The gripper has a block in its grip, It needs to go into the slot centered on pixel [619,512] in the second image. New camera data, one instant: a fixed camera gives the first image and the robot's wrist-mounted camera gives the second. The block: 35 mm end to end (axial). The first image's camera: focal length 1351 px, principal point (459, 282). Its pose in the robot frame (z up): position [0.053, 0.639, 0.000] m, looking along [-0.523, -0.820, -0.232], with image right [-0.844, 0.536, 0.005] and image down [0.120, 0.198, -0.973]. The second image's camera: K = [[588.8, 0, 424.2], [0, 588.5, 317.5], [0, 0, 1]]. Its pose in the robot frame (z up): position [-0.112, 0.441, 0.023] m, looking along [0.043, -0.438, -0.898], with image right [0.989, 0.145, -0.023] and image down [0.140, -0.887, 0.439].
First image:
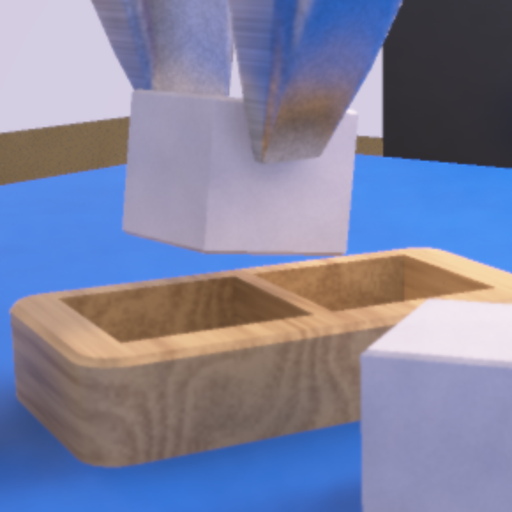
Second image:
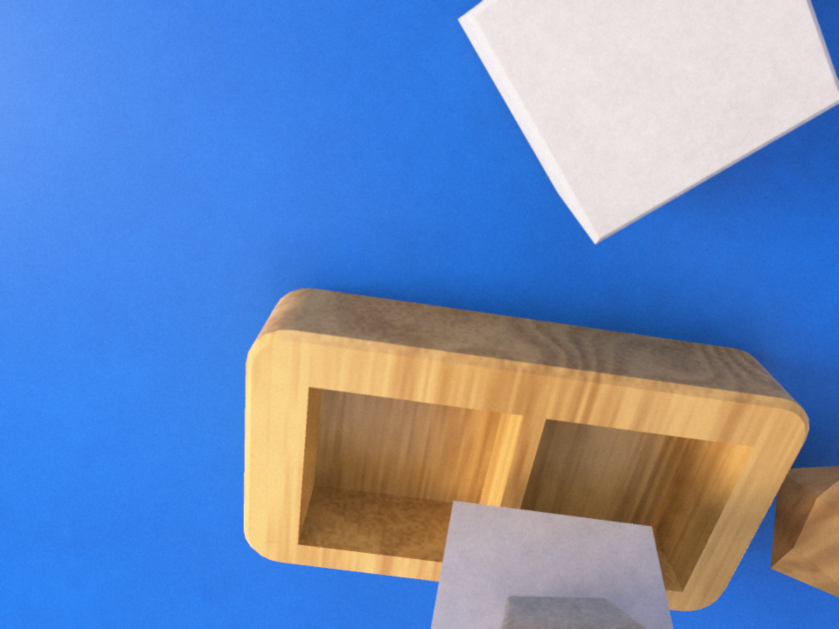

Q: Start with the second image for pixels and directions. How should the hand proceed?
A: Swing the block's tail end 9° to the right, pivoting on its leading end. Turn it 8° clockwise, as seen from its tail end. Move the block 20.4 mm to the right and 2.1 mm nearer to the camera. Then guide it straight in.
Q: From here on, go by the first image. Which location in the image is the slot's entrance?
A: (183, 306)
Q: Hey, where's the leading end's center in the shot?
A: (233, 245)
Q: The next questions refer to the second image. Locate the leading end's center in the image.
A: (540, 575)
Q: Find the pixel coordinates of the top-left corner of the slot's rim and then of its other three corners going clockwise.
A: (546, 418), (754, 446), (682, 592), (502, 569)
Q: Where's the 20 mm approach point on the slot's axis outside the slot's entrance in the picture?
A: (647, 587)
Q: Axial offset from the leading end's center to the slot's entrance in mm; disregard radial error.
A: 10.6 mm
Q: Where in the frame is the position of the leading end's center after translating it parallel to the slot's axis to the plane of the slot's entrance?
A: (533, 537)
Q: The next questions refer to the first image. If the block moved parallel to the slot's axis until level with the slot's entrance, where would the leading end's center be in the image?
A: (234, 287)
